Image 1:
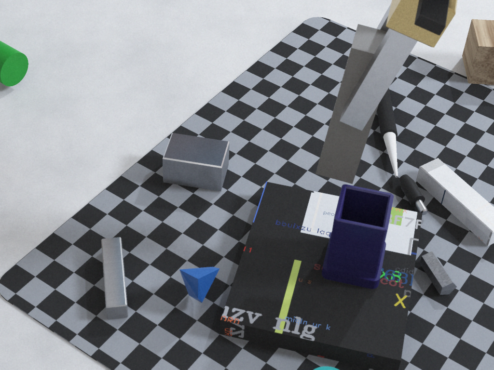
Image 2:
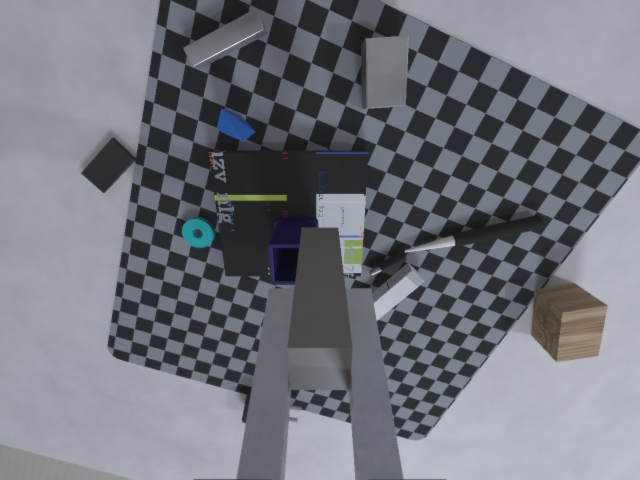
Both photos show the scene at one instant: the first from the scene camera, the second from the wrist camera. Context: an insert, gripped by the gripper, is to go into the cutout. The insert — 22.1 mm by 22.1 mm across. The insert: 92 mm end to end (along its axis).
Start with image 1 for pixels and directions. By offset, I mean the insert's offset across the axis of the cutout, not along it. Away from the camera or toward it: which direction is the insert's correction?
Toward the camera.

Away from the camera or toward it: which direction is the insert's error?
Away from the camera.

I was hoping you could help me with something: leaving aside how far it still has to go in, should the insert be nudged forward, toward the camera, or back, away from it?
forward

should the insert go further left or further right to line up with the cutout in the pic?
further right

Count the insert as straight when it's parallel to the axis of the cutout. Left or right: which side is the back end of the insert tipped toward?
Right

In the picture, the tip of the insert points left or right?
left

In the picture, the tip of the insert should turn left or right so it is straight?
right
